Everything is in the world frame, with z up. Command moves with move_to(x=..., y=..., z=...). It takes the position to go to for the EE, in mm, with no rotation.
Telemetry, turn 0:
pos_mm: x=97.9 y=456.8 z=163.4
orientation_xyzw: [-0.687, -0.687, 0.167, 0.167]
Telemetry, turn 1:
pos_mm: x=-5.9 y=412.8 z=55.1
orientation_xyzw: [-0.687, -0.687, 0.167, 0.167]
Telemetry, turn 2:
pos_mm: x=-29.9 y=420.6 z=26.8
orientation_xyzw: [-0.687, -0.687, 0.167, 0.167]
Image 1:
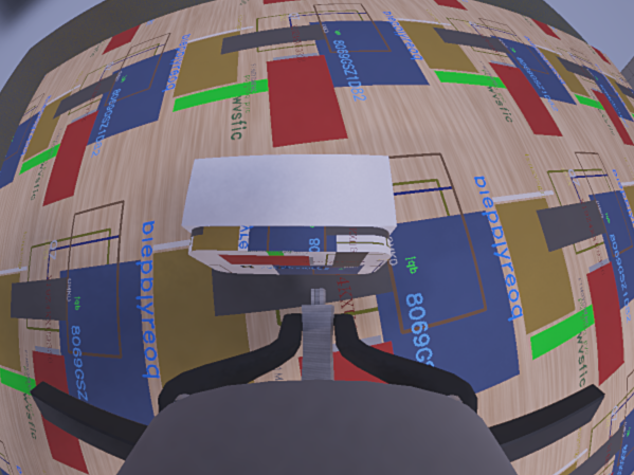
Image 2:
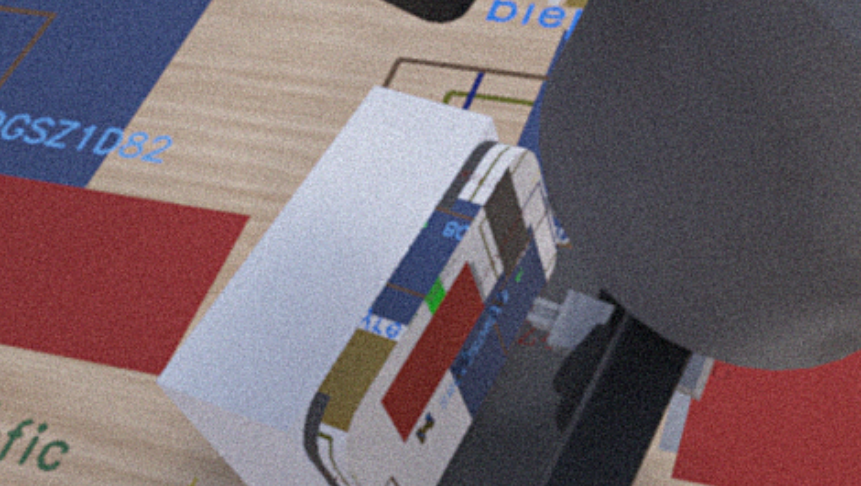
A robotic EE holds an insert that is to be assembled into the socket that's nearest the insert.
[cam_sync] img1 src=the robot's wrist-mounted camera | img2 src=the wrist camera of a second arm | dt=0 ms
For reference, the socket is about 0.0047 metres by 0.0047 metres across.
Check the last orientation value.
[-0.687, -0.687, 0.167, 0.167]
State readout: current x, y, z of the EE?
x=-29.9 y=420.6 z=26.8
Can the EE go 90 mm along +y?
move_to(x=-29.9, y=510.6, z=26.8)
